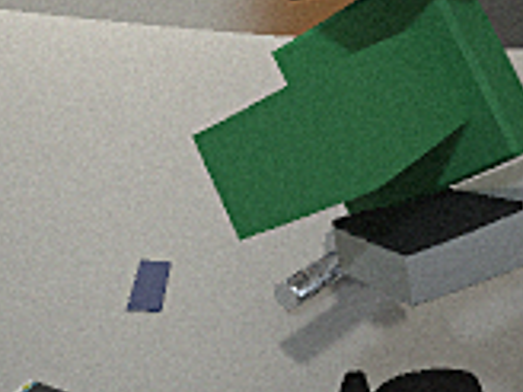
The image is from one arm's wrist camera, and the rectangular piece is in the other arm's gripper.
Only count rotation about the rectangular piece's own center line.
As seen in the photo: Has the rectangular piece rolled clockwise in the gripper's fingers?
no

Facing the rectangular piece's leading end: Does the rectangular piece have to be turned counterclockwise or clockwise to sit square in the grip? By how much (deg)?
16 degrees clockwise

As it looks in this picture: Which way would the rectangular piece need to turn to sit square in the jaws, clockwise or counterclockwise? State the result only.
clockwise

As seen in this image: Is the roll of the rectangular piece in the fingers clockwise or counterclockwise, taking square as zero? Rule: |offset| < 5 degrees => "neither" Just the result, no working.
counterclockwise
